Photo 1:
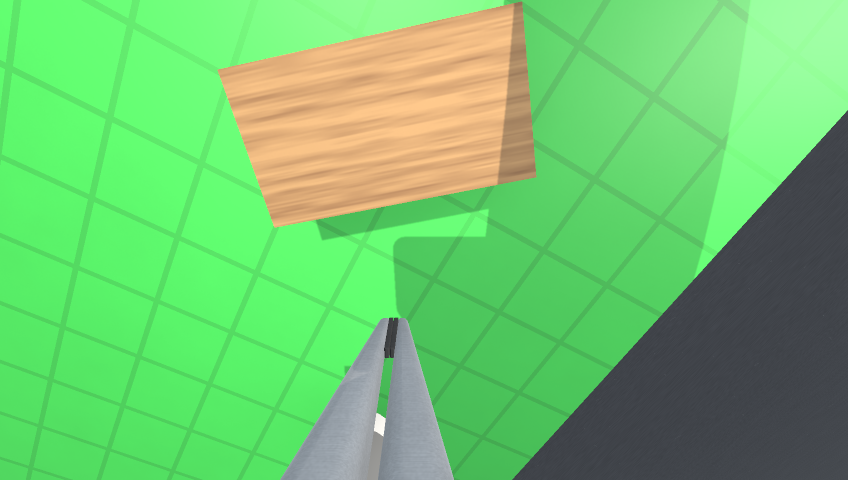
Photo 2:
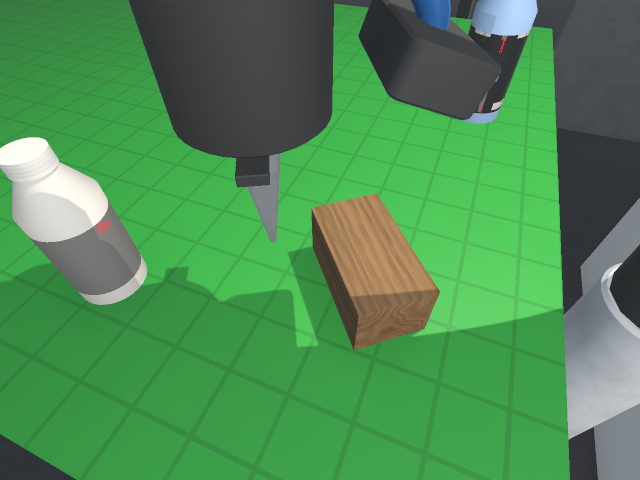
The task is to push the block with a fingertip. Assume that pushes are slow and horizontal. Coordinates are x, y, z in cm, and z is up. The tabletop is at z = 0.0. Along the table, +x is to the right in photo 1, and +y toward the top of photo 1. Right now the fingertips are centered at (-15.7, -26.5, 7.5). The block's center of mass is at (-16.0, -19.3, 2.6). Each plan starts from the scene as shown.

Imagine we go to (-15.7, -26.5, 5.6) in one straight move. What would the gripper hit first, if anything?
Nothing

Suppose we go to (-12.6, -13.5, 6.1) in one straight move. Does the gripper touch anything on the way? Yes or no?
No

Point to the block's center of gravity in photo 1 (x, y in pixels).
(391, 125)

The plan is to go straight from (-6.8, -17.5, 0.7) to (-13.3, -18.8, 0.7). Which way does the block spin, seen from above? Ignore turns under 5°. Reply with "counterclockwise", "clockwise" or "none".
none

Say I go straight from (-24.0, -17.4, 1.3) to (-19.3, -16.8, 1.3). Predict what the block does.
It slides, and turns clockwise by about 15° (seen from above).

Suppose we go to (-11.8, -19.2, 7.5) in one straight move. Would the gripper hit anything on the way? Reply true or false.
false

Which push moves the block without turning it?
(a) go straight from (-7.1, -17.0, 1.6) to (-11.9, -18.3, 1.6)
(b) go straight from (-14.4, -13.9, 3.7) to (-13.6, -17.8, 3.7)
(a)

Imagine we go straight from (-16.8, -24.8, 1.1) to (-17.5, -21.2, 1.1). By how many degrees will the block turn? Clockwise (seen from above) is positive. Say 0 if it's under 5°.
16

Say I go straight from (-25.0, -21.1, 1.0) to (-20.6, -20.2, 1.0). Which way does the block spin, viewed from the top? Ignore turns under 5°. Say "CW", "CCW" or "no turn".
no turn
